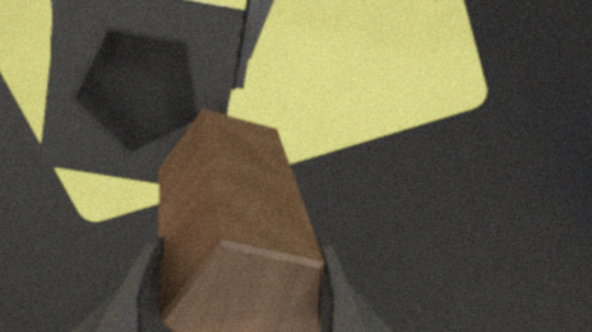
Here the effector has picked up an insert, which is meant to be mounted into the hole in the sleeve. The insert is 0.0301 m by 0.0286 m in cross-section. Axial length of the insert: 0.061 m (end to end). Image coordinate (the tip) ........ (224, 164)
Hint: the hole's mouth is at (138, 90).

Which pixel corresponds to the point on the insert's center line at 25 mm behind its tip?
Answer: (233, 213)

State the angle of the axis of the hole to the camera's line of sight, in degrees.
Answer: 12

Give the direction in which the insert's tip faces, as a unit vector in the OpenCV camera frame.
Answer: [-0.15, -0.44, 0.89]

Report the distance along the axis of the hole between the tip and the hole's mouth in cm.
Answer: Hard to tell when looking along the axis: probably 0.00 to 2.00 cm. A look from the side would help.

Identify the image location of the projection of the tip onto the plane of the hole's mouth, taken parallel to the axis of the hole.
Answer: (225, 159)

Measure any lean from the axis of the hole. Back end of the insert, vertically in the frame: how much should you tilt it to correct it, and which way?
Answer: 12°, up

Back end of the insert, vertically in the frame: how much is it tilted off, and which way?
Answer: 12°, down

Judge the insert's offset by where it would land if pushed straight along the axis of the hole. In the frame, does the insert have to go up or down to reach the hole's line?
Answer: It has to go up in the frame.

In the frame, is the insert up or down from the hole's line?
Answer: It's down from the line in the frame.

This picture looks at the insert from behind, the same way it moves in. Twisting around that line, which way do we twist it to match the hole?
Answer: Counterclockwise.

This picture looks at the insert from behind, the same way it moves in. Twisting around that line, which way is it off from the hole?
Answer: Clockwise.

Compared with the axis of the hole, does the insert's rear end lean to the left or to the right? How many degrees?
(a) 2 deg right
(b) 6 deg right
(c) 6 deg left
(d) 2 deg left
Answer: b

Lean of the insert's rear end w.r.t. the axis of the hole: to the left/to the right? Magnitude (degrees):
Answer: 6 deg right
